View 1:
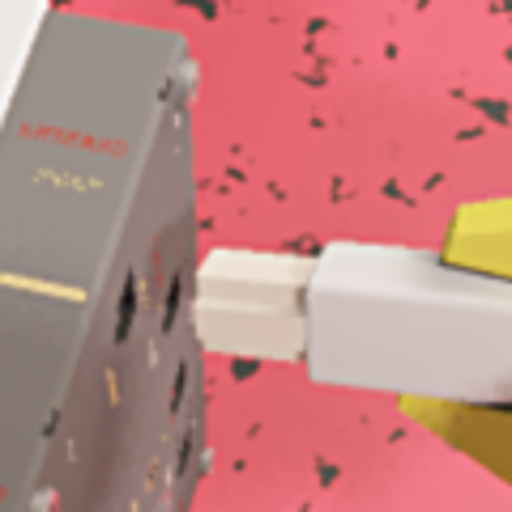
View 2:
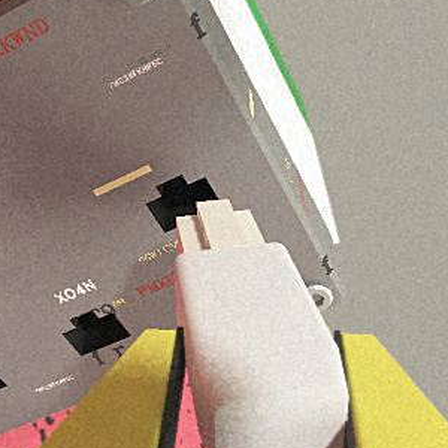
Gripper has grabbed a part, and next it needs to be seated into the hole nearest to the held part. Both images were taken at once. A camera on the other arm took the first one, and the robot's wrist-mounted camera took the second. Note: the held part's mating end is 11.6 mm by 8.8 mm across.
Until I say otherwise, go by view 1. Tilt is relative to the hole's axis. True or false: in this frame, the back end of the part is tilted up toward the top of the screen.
True

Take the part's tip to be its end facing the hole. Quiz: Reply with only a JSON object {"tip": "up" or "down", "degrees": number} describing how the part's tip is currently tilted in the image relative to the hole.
{"tip": "down", "degrees": 6}

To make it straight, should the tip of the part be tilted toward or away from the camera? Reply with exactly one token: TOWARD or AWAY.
TOWARD

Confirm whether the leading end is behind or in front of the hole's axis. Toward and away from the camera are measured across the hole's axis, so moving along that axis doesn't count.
In front

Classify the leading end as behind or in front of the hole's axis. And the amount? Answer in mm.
In front, 4.8 mm

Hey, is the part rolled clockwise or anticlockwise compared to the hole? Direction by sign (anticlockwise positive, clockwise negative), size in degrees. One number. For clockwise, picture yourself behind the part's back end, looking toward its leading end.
-26

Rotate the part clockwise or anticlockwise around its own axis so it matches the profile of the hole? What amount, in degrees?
Anticlockwise, 26 deg
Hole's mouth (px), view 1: (127, 306)
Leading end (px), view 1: (207, 299)
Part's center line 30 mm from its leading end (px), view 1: (435, 324)
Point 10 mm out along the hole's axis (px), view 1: (198, 321)
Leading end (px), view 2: (213, 231)
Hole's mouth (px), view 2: (184, 205)
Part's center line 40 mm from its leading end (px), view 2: (275, 412)
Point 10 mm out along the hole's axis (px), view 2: (180, 238)
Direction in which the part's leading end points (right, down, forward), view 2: [-0.19, -0.42, 0.89]
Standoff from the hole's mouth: 11.3 mm
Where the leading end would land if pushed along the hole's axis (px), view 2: (214, 194)
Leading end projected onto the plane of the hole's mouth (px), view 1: (125, 282)
